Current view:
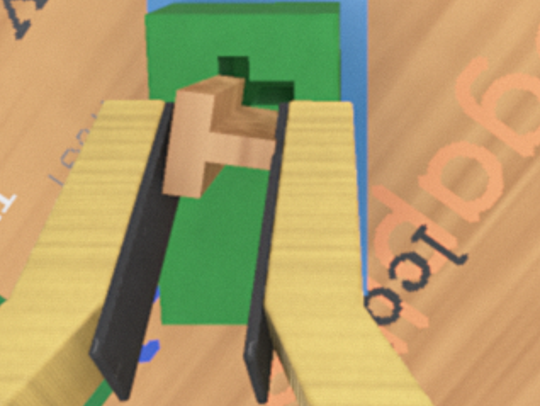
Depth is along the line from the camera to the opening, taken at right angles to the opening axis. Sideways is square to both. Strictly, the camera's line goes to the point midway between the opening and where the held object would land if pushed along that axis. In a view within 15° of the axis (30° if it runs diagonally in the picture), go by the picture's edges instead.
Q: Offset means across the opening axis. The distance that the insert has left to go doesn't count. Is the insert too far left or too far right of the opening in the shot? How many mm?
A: Right, 1 mm
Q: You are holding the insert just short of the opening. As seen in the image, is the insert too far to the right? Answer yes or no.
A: Yes
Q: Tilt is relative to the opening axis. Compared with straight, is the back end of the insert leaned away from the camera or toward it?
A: Toward the camera
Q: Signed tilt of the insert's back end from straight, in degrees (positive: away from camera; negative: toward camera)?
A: -9.1°
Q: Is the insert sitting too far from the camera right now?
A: Yes
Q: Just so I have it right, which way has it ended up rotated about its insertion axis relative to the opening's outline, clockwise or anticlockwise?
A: Clockwise
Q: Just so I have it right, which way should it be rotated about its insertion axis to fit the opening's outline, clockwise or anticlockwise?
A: Anticlockwise
